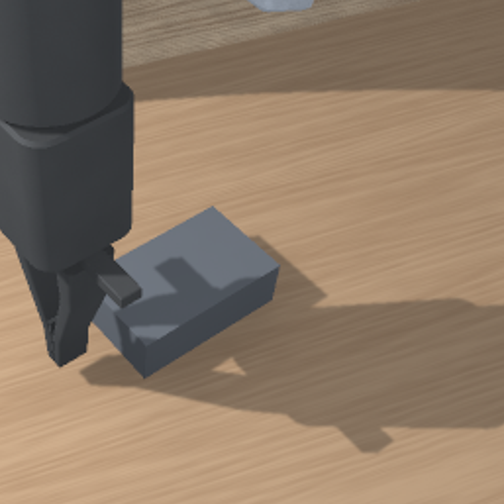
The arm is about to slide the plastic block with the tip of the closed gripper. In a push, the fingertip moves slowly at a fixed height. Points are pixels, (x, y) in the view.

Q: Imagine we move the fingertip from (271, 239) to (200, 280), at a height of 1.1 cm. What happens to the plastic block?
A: It slides along with almost no turn.
